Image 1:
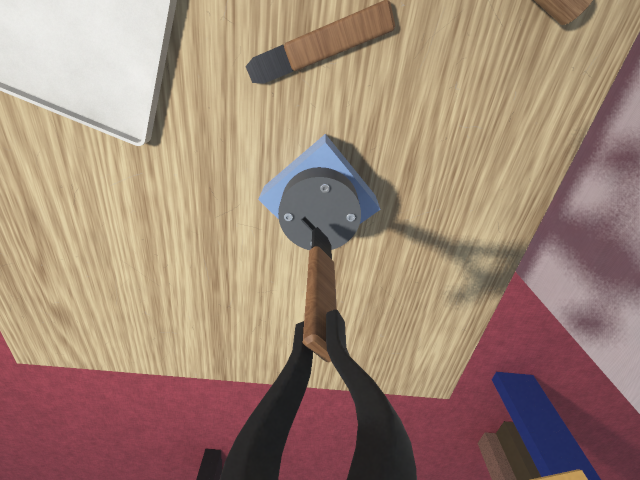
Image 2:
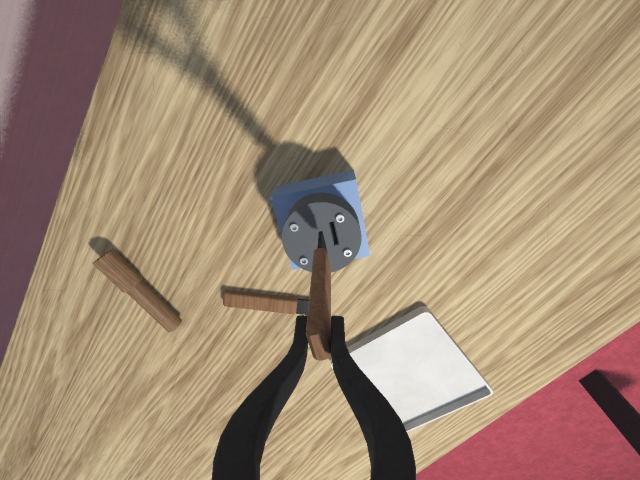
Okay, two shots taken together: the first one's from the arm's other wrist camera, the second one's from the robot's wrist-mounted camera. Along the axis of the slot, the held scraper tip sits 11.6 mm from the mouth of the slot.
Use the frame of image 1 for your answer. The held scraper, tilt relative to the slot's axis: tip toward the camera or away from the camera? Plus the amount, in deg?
0 deg
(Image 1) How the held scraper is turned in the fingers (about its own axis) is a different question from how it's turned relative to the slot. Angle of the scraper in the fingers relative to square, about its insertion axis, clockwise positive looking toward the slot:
-13°
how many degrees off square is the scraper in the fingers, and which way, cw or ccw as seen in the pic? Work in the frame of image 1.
13° ccw
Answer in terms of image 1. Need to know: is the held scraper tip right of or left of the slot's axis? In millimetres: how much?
Right, 7.7 mm
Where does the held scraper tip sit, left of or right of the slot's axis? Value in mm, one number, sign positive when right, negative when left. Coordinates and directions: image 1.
7.7
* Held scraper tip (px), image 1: (322, 232)
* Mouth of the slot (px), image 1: (311, 227)
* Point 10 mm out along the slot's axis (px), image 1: (311, 233)
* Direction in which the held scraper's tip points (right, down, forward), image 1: [0.00, -0.49, 0.87]
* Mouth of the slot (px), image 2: (333, 233)
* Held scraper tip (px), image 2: (323, 237)
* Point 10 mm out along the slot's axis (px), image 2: (333, 239)
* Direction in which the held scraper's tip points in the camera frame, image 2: [0.02, -0.44, 0.90]
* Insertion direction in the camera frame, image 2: [0.02, -0.44, 0.90]
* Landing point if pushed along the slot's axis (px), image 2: (323, 231)
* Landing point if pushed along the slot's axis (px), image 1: (322, 225)
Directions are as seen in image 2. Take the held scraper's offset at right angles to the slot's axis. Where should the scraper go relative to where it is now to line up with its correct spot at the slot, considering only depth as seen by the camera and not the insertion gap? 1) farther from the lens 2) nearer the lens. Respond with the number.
1
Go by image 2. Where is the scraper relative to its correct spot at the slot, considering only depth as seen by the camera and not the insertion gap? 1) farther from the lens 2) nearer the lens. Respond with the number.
2
